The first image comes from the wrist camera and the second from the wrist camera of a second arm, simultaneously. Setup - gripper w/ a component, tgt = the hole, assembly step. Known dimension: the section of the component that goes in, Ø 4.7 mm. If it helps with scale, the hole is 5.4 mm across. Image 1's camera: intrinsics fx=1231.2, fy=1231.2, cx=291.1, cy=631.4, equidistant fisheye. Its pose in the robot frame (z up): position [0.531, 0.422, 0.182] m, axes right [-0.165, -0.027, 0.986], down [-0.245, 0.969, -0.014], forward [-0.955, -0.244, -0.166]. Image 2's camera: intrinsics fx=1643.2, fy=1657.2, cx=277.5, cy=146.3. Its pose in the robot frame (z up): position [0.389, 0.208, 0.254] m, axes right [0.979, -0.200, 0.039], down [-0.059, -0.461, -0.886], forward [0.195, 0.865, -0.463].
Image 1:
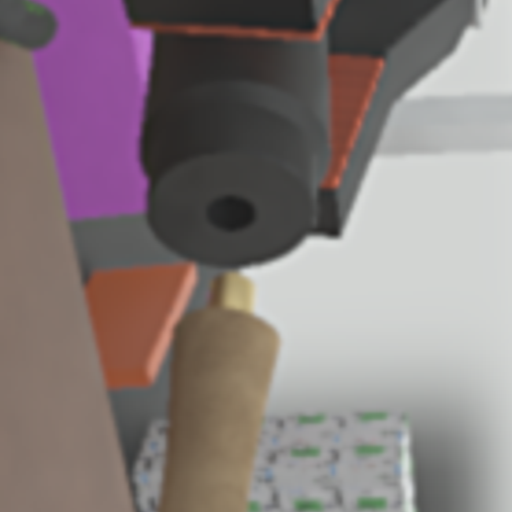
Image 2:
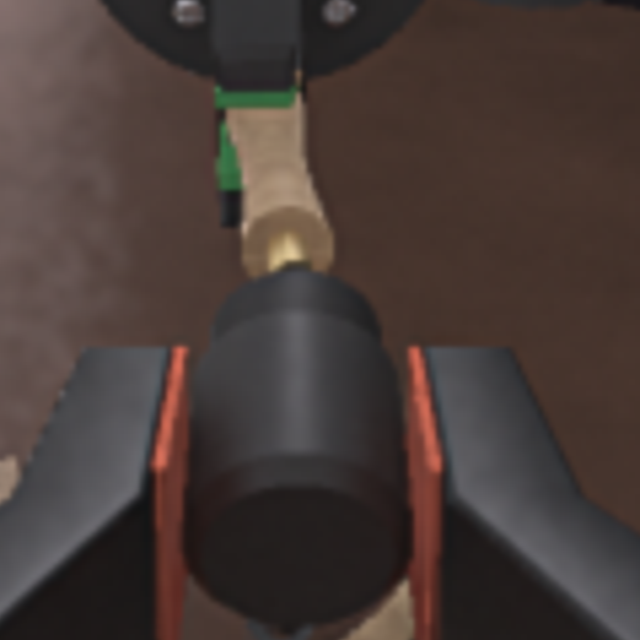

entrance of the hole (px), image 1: (231, 213)
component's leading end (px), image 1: (233, 285)
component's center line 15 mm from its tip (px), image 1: (215, 411)
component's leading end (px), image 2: (292, 277)
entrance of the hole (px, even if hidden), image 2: (295, 338)
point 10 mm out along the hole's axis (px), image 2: (295, 283)
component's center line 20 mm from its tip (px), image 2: (278, 195)
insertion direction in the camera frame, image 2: [0.00, 0.51, -0.86]
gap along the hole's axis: 10 mm
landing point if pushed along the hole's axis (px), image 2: (292, 333)
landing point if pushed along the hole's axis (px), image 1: (237, 215)
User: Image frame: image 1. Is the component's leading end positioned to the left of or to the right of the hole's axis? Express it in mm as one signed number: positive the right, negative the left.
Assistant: 1
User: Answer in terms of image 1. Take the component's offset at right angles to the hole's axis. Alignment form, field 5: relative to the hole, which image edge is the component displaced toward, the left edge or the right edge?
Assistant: Right edge
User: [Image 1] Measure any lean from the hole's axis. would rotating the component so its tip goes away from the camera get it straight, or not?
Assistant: yes
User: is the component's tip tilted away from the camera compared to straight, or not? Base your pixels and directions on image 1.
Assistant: no
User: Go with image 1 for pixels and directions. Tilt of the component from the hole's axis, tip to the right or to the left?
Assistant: right
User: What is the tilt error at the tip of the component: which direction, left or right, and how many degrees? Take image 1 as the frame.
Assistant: Right, 5°
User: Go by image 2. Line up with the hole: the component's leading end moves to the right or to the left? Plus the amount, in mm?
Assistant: 0 mm
